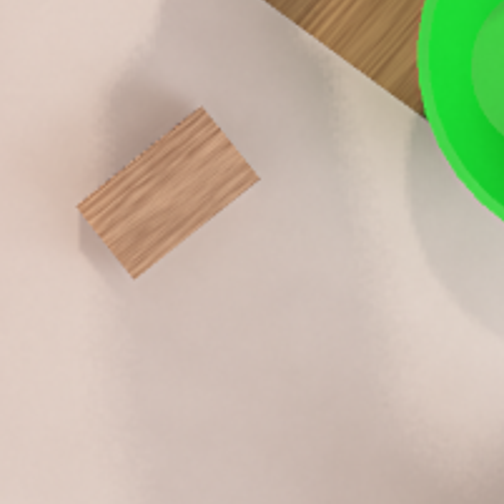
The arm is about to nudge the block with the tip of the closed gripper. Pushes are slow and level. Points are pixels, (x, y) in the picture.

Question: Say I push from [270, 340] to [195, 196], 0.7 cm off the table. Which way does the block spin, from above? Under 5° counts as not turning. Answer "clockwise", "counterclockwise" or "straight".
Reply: counterclockwise
